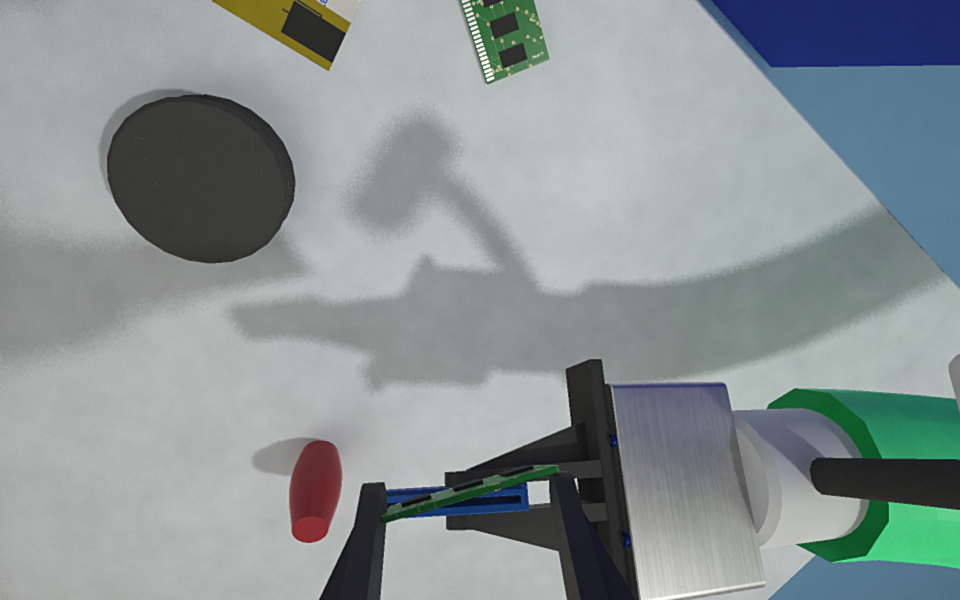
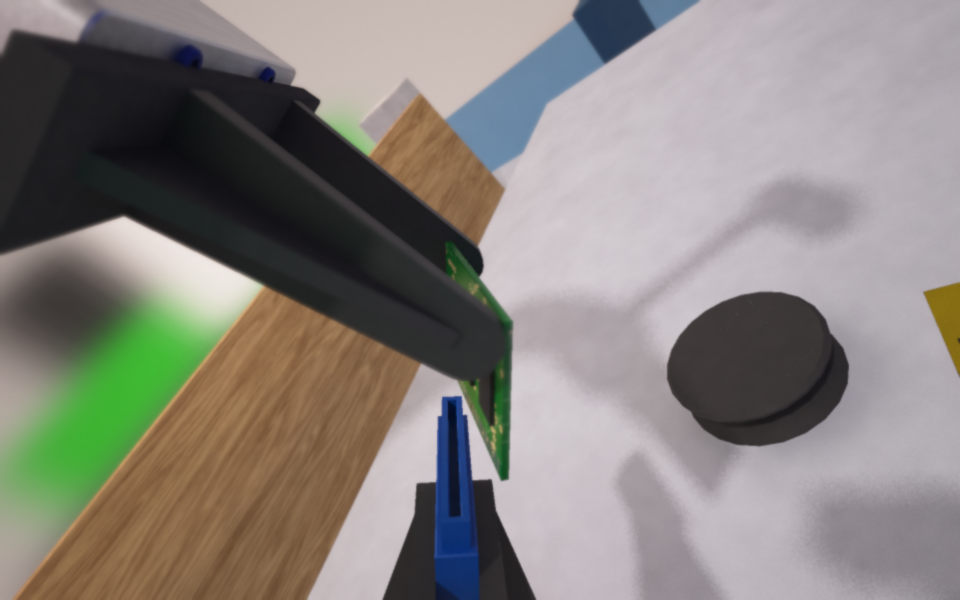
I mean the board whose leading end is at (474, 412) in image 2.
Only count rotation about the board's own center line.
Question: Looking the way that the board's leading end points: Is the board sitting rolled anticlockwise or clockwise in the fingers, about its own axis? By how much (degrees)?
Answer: 12° anticlockwise
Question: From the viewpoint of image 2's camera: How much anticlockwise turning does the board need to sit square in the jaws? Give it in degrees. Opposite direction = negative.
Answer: -12
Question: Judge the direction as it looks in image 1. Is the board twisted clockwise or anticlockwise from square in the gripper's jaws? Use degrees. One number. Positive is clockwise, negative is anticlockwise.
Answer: -12
